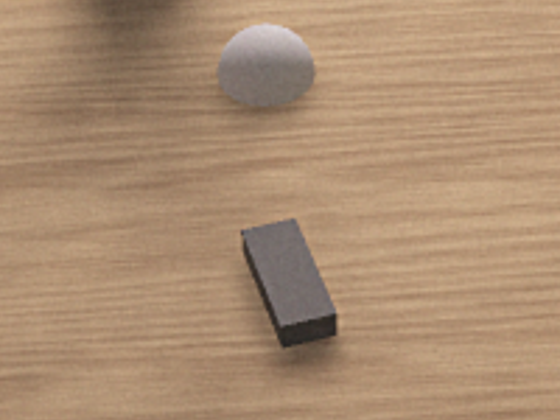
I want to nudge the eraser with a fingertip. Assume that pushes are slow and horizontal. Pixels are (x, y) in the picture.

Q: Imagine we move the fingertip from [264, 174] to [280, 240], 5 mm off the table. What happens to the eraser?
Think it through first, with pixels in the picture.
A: In the picture, it goes mostly down.
The center of mass is at [288, 282].
The push's line passes through the center of mass.
Pushing down, through the center of mass, slides it with almost no turn.
Answer: It slides along with almost no turn.
